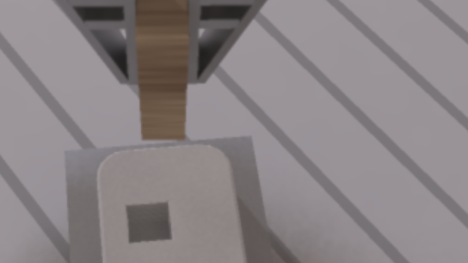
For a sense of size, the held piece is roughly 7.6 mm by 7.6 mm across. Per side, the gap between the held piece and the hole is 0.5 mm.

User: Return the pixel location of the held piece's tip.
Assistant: [163, 122]
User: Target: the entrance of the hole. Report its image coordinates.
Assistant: [149, 221]
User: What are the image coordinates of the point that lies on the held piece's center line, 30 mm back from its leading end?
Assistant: [162, 18]
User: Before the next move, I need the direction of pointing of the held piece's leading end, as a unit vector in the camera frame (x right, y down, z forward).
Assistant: [0.00, 0.37, 0.93]
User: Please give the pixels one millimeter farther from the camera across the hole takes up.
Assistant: 4.3
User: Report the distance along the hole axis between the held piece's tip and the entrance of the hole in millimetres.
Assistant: 26.9 mm
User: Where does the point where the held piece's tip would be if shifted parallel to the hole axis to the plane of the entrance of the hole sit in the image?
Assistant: [162, 197]
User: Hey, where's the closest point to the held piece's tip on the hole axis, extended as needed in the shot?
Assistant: [147, 148]
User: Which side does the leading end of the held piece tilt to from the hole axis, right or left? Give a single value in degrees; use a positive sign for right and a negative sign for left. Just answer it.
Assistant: 0
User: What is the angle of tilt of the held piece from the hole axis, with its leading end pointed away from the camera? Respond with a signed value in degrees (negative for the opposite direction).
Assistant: +5
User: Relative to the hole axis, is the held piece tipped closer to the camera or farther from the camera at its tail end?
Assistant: Closer
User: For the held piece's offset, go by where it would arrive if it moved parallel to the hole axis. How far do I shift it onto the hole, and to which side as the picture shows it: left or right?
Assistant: 2.9 mm to the left
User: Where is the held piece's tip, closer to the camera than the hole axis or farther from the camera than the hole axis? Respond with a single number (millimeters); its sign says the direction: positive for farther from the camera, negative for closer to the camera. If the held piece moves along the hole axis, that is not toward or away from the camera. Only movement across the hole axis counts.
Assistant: +5.6
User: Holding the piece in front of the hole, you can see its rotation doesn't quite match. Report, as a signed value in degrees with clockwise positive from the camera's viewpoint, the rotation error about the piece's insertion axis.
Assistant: +5 degrees
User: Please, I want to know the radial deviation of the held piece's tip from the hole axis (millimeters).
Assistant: 6.3 mm
